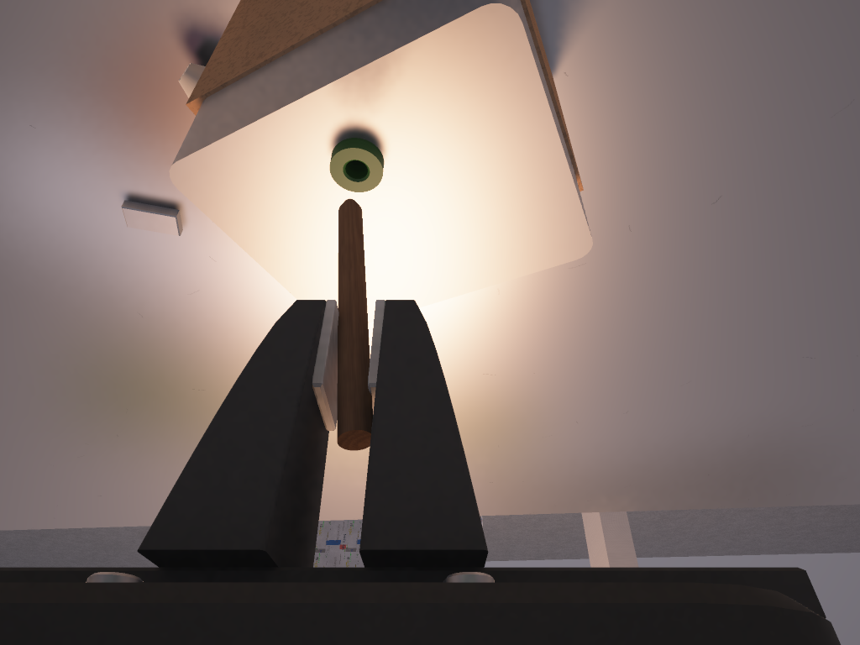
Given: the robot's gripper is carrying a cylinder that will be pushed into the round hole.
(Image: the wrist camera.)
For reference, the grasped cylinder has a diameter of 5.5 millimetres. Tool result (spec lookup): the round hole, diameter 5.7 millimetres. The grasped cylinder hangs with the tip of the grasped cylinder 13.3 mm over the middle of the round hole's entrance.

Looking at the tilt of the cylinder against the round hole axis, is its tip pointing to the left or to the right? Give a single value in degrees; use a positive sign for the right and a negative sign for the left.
-5
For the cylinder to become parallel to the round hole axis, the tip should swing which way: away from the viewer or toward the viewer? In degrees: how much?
10 deg toward
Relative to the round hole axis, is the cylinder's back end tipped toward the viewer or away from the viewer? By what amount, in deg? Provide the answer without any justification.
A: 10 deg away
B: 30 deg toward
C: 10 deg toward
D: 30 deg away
C
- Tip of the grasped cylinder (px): (350, 204)
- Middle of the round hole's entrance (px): (356, 171)
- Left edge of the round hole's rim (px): (345, 168)
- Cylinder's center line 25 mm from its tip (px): (351, 269)
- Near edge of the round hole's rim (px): (357, 161)
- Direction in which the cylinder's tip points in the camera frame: [-0.12, -0.70, 0.71]
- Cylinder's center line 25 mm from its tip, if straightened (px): (338, 283)
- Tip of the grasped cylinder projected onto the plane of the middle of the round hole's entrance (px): (355, 169)
